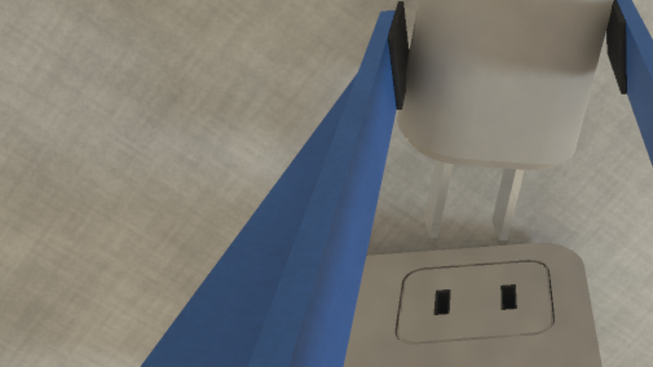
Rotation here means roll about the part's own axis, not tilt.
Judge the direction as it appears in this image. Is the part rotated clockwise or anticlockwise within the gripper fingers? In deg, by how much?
Anticlockwise, 12.6 degrees
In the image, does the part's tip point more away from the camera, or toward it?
Away
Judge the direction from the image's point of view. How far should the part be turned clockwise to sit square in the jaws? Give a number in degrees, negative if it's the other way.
12.6
